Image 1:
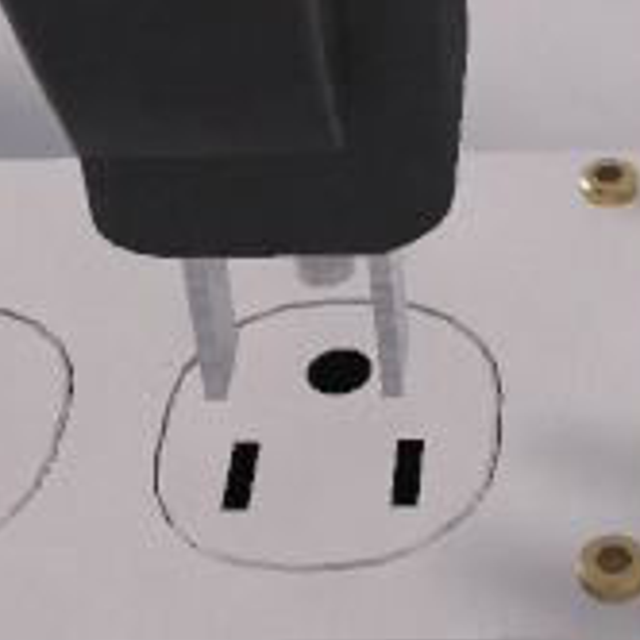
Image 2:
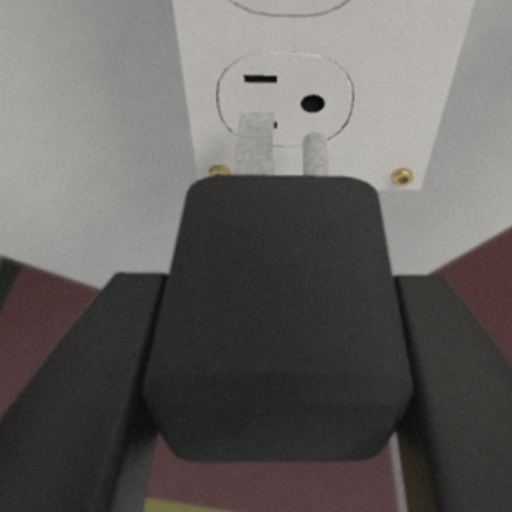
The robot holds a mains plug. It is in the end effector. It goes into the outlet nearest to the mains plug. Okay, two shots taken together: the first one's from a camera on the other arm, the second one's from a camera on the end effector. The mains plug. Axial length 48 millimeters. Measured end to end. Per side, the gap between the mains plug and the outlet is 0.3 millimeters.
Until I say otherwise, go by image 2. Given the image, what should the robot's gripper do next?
It's lined up and straight, so guide it straight in.
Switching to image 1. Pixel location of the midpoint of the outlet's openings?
(331, 424)
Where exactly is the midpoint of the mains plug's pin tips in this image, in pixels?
(317, 323)
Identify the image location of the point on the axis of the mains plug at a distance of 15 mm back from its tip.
(298, 168)
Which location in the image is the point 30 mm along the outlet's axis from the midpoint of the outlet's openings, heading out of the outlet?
(293, 120)
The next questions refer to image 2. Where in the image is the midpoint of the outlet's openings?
(285, 103)
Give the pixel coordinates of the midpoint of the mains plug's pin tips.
(284, 138)
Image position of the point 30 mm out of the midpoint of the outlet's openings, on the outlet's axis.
(282, 222)
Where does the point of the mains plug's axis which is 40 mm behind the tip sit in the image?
(279, 358)
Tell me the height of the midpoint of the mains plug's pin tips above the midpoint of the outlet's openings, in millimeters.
11 mm
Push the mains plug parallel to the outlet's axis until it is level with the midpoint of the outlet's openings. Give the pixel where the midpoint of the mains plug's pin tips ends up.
(285, 103)
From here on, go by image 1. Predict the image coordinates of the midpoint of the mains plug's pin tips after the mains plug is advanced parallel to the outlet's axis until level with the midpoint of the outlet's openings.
(330, 424)
